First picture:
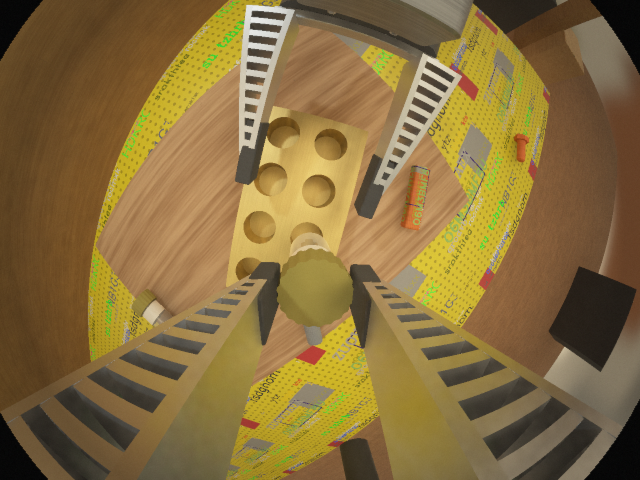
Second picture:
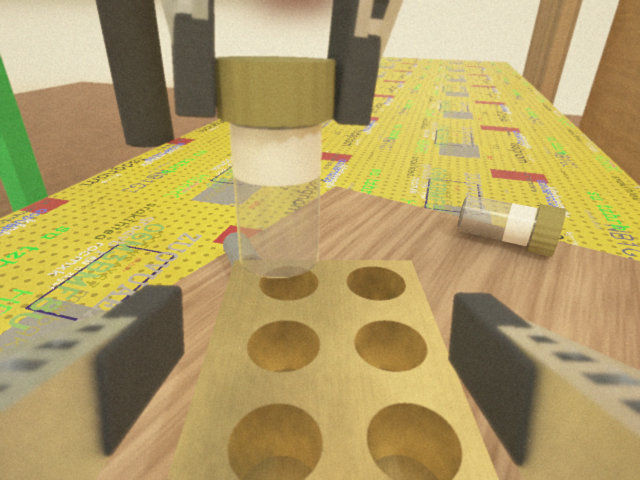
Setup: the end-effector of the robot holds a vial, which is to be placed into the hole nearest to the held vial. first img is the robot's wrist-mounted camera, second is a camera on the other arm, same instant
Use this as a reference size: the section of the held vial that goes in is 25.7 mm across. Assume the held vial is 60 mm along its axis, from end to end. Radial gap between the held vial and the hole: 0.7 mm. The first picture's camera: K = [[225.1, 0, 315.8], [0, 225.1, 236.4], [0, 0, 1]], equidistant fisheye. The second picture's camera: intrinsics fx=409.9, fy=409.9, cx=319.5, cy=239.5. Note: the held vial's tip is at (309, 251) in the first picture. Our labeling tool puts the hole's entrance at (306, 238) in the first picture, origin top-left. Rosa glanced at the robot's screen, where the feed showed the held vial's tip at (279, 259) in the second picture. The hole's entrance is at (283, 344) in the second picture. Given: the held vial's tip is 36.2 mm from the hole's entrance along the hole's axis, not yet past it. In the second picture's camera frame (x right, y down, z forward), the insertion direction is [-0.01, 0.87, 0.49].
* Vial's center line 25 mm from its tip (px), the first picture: (311, 264)
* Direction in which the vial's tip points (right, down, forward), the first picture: [-0.07, -0.24, 0.97]
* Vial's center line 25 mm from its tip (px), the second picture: (277, 187)
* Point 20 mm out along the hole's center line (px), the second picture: (282, 300)
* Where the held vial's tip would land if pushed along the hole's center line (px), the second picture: (282, 342)
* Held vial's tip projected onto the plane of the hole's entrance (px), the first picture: (306, 239)

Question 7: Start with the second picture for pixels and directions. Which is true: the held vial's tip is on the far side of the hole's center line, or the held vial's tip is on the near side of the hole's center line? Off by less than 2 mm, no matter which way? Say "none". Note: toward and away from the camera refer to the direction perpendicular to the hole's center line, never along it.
none

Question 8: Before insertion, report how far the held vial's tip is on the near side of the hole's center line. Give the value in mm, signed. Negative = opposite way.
-1.0

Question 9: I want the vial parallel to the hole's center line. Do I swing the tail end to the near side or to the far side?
Near side
